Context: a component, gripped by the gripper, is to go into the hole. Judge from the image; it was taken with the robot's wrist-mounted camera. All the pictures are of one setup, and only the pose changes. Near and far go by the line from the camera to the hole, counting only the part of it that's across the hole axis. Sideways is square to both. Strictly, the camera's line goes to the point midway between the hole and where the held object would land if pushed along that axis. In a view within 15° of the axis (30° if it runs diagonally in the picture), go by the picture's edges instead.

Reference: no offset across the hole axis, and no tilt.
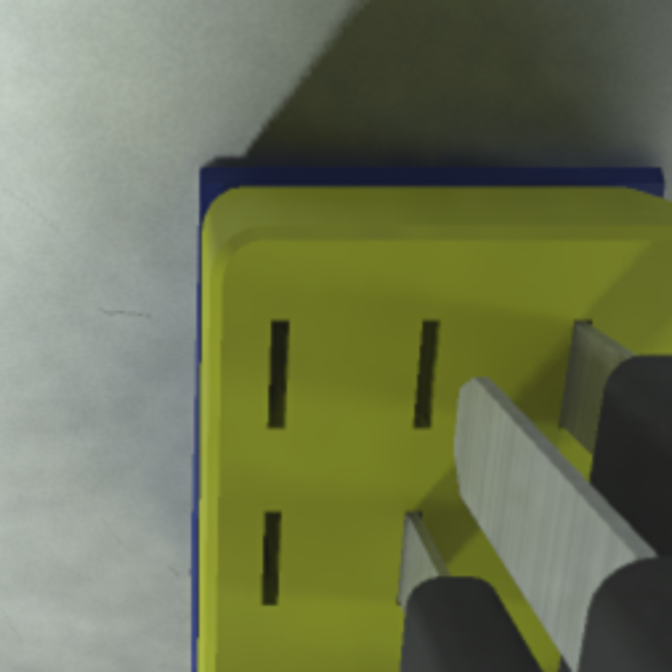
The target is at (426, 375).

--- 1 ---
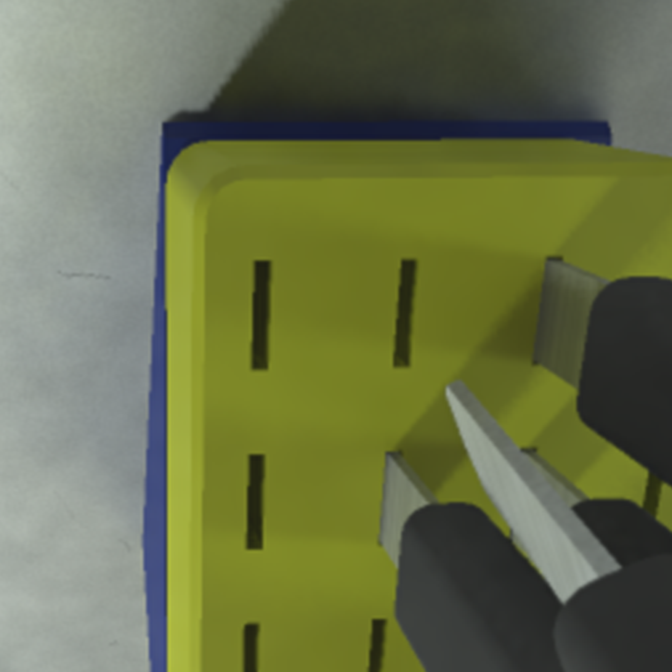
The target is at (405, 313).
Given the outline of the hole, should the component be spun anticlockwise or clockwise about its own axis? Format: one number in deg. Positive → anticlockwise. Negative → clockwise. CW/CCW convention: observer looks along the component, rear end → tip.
-25

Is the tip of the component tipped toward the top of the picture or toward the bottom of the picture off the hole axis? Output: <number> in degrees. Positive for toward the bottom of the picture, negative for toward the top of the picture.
0

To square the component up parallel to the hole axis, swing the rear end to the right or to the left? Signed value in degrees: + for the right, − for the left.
5
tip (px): (459, 418)

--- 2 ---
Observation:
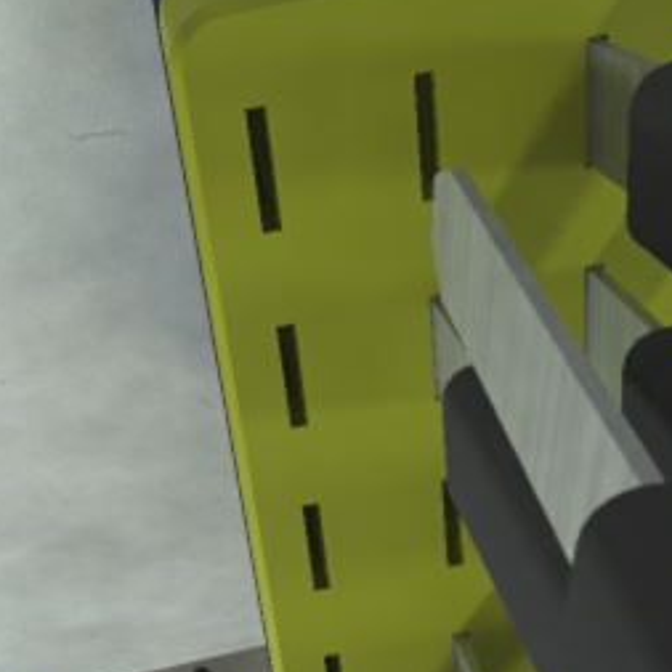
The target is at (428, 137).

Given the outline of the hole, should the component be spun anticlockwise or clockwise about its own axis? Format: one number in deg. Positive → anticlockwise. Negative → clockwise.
5

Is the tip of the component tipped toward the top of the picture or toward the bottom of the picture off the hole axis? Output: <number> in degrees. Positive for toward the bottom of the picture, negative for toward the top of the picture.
-8

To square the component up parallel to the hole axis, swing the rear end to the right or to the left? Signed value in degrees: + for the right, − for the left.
-1
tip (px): (437, 207)

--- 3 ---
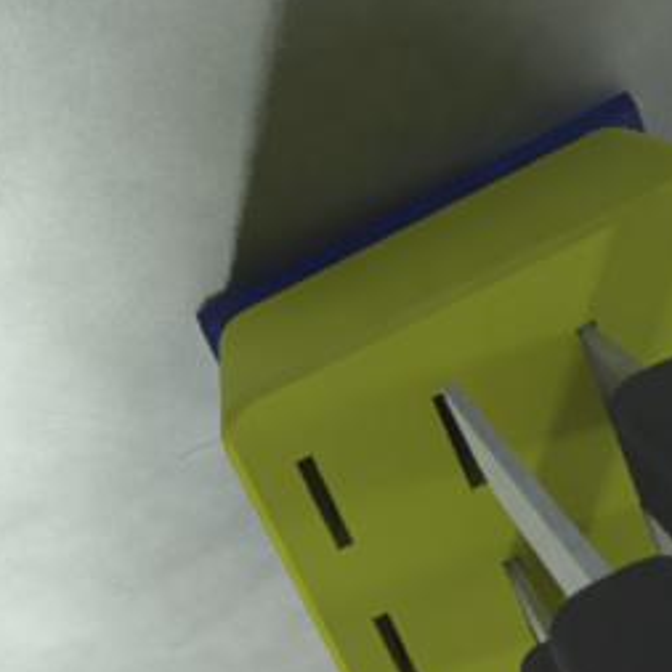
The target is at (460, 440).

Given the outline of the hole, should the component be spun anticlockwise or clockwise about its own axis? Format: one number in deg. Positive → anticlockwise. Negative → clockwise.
-3

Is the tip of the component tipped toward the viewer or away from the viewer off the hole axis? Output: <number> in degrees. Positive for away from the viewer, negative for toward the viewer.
0

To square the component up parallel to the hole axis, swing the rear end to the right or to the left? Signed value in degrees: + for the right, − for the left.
-2
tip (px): (459, 418)

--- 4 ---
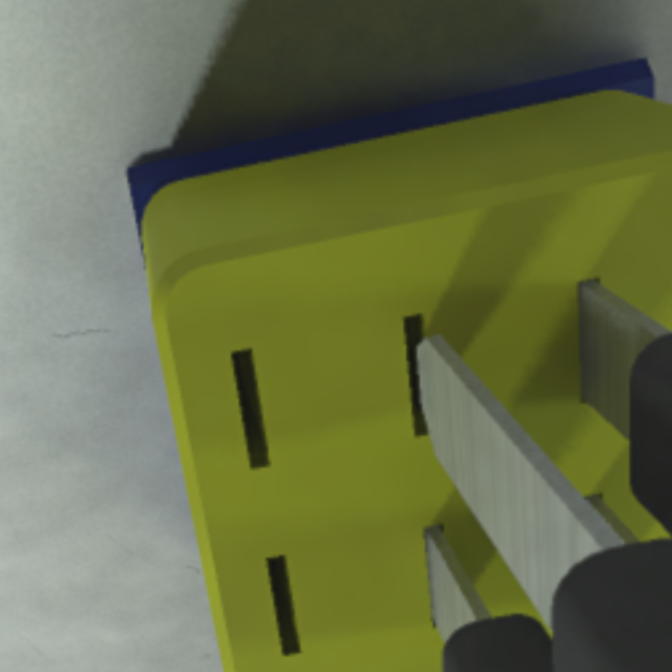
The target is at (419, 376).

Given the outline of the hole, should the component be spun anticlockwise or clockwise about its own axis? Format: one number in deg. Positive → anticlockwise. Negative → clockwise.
0

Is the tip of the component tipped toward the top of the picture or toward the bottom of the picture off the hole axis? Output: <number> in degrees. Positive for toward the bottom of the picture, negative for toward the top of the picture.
0

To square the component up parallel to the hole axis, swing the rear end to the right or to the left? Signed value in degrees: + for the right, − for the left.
0
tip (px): (422, 376)

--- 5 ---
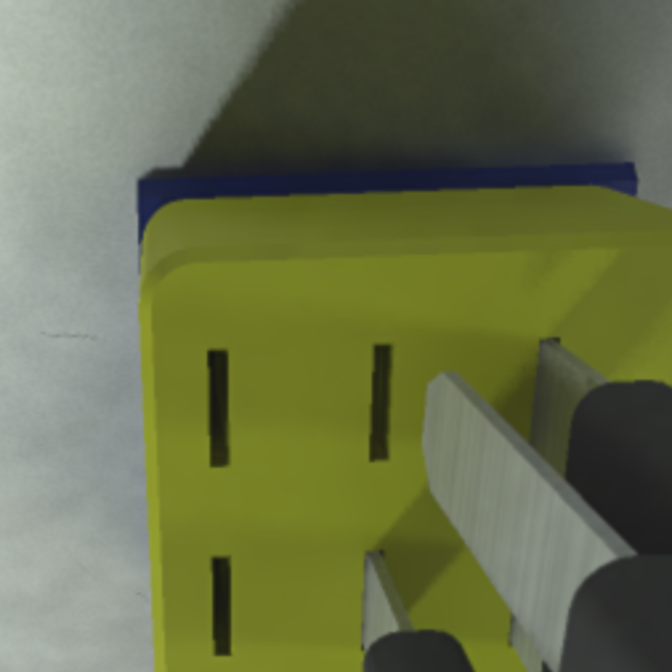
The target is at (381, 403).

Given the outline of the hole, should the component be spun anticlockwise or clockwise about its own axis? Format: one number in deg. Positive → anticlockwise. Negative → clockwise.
2

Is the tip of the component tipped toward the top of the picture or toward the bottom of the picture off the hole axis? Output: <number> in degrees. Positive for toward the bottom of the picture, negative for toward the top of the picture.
0

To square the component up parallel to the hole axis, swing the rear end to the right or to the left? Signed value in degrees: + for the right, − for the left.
-1
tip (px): (428, 413)

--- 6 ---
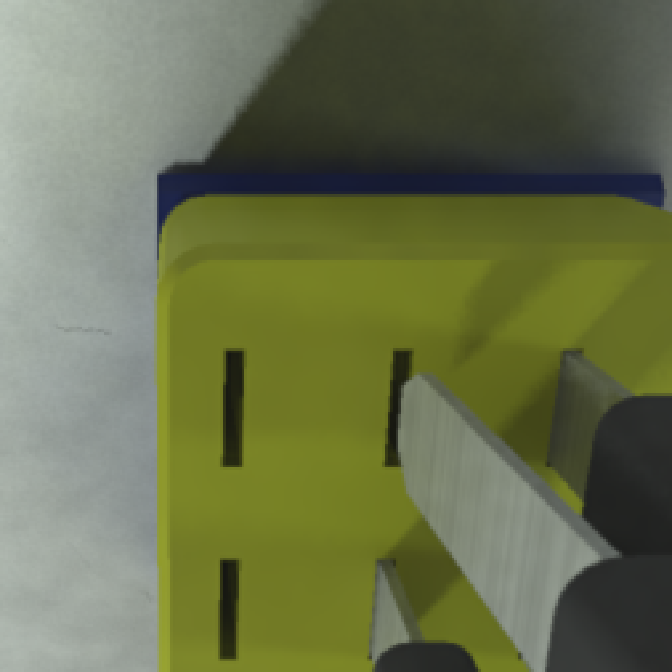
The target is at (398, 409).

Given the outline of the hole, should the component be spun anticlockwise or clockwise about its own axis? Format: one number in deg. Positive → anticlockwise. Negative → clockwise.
0

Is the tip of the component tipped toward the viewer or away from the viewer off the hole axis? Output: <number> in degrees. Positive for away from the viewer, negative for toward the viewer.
-2

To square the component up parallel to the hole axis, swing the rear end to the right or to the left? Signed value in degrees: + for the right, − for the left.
-3
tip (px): (403, 415)
